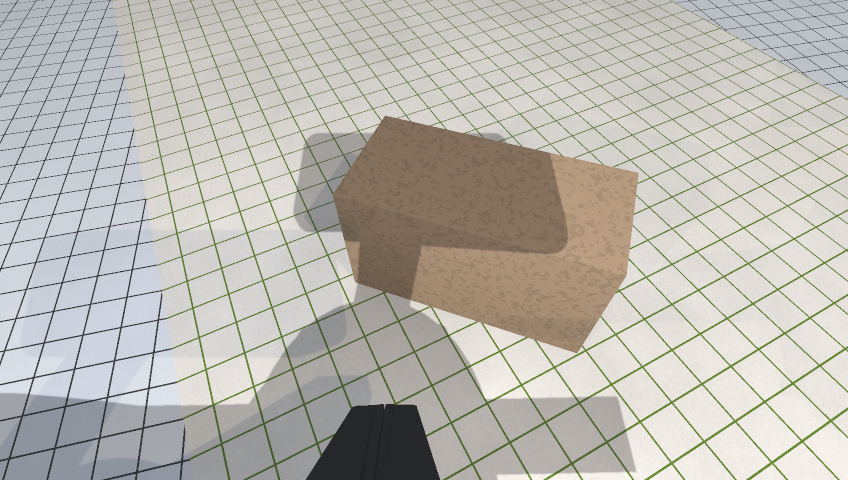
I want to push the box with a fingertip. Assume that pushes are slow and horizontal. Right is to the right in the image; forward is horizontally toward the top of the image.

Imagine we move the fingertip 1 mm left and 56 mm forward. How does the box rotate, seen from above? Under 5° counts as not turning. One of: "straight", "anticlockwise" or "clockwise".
clockwise
